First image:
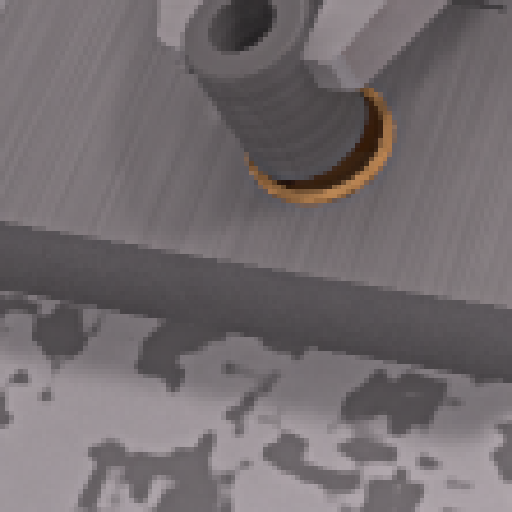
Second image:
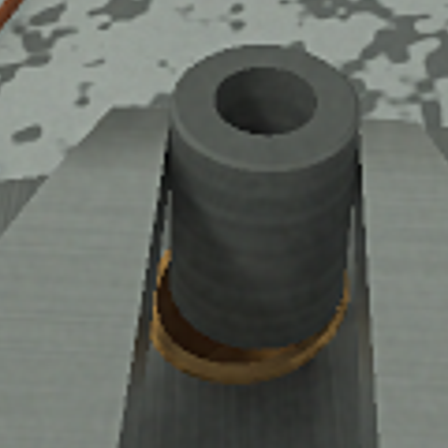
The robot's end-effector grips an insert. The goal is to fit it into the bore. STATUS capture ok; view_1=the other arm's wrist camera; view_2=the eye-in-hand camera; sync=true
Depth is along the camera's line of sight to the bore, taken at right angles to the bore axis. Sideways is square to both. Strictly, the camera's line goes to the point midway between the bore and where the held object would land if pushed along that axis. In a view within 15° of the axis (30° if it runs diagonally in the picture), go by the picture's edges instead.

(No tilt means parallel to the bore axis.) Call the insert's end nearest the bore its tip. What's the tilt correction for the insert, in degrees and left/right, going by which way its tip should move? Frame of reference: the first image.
7.2° left
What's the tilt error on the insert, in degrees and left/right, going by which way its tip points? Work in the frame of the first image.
7.2° right
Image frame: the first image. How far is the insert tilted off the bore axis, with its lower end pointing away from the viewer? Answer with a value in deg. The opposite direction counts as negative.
-5.6
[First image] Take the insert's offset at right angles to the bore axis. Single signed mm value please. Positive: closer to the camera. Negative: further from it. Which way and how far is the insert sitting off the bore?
-1.1
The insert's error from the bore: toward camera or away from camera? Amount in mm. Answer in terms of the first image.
Away from camera, 1.1 mm.
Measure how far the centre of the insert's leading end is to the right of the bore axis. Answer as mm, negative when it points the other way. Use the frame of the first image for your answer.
-1.1
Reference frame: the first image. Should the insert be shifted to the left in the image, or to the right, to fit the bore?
It should be shifted to the right.
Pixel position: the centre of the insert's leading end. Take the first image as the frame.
(306, 127)
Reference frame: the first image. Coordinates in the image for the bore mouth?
(318, 136)
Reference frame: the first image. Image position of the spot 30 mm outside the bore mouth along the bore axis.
(269, 10)
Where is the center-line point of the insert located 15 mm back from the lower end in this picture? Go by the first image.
(267, 65)
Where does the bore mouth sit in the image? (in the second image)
(244, 287)
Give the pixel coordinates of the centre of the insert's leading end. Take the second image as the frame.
(257, 276)
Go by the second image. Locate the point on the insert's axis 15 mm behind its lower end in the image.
(262, 171)
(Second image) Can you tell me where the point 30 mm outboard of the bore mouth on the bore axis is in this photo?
(205, 70)
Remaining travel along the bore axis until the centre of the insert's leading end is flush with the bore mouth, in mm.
1.6 mm
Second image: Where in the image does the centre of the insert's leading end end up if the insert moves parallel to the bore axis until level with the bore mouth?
(259, 287)
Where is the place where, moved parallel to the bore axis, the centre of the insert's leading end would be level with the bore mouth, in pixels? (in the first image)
(309, 133)
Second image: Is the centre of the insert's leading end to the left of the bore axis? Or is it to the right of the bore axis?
Right
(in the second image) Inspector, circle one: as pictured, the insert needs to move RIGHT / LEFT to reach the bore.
Left
